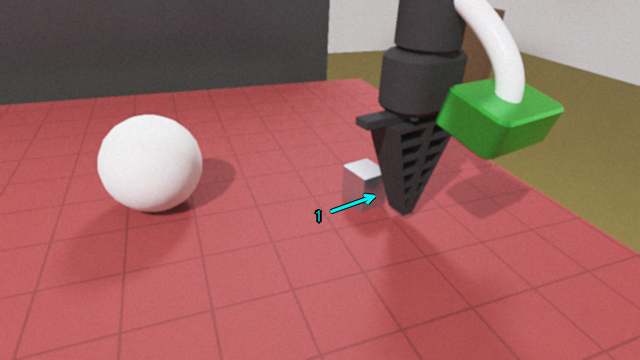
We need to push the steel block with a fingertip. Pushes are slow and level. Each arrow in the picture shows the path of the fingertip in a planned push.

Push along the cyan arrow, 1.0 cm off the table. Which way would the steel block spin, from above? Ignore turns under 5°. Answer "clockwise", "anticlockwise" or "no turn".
anticlockwise

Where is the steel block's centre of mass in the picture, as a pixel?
(364, 185)
